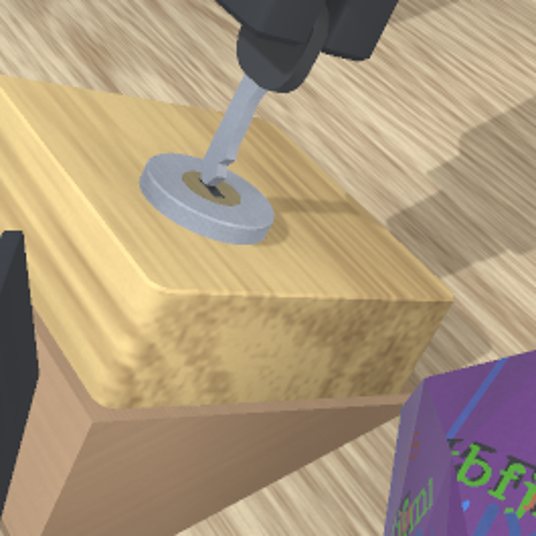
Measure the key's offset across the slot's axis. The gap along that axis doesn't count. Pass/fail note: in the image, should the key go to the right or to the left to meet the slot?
To the right
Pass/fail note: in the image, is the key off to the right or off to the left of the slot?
Off to the left
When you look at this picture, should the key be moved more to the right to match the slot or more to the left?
right
